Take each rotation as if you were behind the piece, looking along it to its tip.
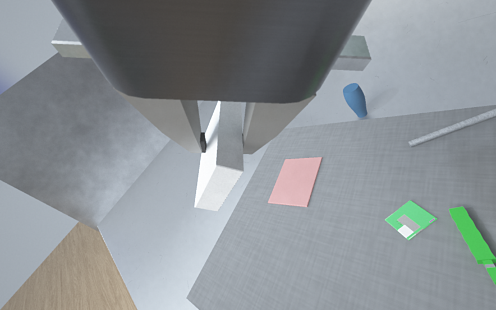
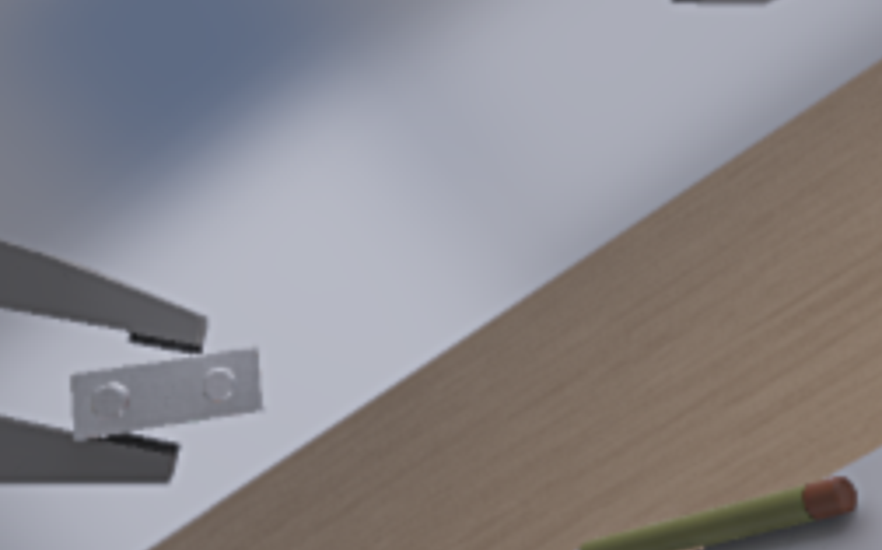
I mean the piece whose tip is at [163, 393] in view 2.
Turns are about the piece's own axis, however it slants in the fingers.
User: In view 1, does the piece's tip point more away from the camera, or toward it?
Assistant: away
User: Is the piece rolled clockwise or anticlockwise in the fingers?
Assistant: clockwise
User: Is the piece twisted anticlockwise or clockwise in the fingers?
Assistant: clockwise
